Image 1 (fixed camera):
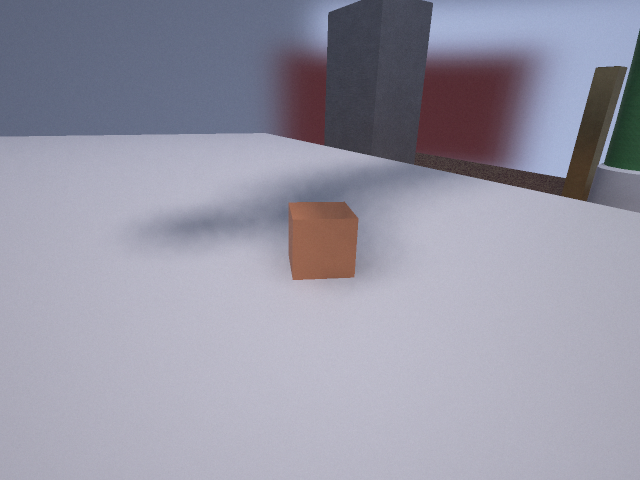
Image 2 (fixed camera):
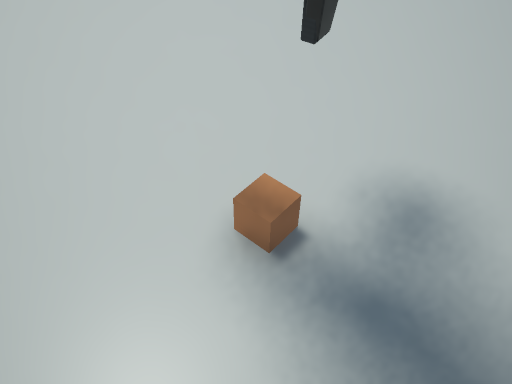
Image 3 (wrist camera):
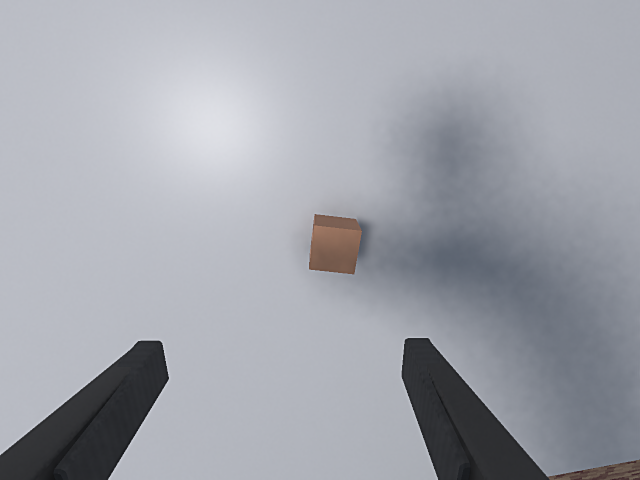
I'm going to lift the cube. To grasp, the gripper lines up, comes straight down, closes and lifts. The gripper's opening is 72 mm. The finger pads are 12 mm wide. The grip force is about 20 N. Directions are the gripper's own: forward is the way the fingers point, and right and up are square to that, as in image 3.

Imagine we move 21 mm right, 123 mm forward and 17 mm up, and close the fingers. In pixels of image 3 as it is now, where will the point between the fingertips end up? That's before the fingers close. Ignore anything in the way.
(333, 212)

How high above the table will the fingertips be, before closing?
19 mm

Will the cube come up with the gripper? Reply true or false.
false
